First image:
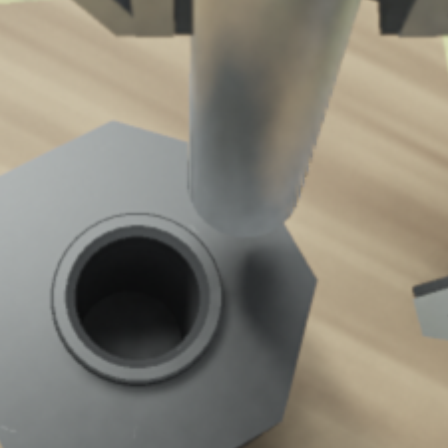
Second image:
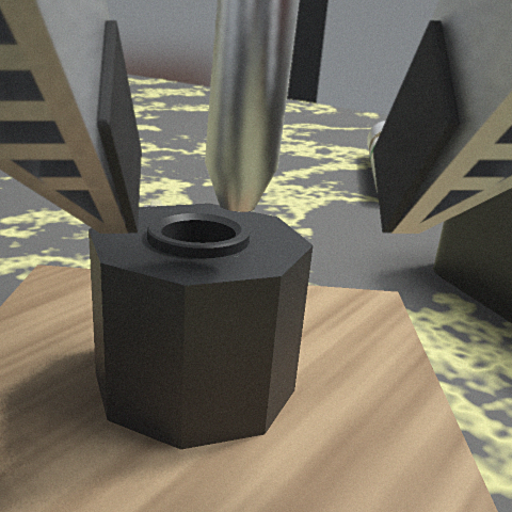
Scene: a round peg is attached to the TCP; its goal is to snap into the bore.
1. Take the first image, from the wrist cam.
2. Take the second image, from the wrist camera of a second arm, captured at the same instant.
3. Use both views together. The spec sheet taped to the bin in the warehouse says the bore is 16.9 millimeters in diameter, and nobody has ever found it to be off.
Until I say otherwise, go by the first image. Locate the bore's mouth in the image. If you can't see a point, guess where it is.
[137, 295]
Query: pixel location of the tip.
[241, 203]
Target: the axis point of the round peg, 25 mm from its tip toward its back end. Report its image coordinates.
[252, 134]
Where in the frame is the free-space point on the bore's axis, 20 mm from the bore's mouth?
[143, 260]
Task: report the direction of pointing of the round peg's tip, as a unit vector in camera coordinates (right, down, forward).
[-0.01, 0.35, 0.94]
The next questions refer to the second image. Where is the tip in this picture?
[237, 206]
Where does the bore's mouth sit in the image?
[198, 227]
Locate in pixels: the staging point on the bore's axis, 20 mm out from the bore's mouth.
[201, 137]
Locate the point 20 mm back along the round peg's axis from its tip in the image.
[247, 100]
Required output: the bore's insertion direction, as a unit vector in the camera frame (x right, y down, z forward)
[-0.04, 0.90, 0.44]
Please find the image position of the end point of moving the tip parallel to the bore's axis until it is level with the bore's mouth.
[234, 253]
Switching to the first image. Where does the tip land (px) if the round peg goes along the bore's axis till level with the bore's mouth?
[232, 223]
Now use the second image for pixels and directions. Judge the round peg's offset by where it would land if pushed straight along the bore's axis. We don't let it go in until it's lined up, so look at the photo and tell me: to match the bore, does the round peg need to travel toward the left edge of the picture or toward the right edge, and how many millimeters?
Toward the left edge, 8 mm
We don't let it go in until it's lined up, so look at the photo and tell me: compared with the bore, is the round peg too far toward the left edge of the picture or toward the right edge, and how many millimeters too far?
Toward the right edge, 8 mm
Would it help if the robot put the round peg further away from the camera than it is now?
Yes
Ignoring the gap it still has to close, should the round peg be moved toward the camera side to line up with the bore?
No
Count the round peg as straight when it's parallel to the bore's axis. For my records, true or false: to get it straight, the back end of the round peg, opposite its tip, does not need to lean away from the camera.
True
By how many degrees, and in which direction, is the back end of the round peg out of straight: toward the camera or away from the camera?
3.5°, away from the camera
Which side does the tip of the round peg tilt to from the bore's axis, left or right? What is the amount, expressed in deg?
2.2° left
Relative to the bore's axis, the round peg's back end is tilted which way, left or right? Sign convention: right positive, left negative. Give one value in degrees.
2.2
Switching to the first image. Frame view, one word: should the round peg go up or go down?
down
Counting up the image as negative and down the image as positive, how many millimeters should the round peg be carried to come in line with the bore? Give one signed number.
+10 mm
